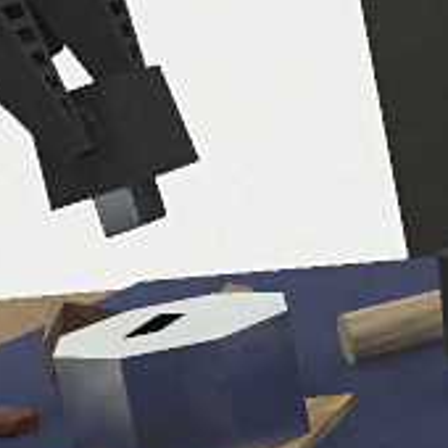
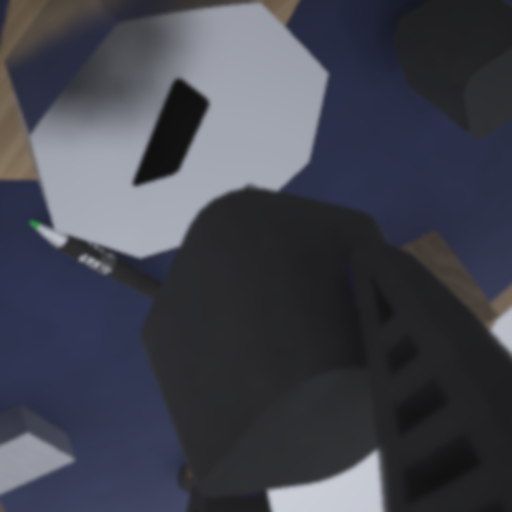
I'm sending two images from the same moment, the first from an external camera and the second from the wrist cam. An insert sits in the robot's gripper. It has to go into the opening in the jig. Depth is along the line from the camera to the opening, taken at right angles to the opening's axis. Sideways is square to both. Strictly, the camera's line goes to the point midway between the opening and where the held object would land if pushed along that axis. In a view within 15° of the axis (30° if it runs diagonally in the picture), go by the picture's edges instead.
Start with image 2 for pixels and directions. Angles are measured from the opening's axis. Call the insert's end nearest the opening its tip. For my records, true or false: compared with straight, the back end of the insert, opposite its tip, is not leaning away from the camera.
True
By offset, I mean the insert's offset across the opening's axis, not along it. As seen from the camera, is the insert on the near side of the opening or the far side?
far
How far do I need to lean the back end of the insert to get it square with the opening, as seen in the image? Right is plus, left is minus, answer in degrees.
4°
